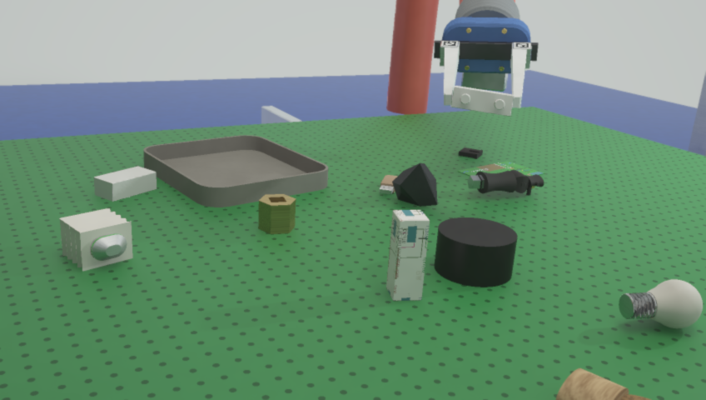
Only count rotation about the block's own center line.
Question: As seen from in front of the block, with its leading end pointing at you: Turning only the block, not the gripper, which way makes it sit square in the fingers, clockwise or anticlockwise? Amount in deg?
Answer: 7° anticlockwise

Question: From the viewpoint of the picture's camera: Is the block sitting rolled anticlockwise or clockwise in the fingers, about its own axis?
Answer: clockwise

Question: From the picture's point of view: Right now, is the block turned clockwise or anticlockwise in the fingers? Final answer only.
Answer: clockwise

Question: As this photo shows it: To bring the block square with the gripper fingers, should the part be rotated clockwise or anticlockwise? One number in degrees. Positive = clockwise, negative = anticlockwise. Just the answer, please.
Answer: -7
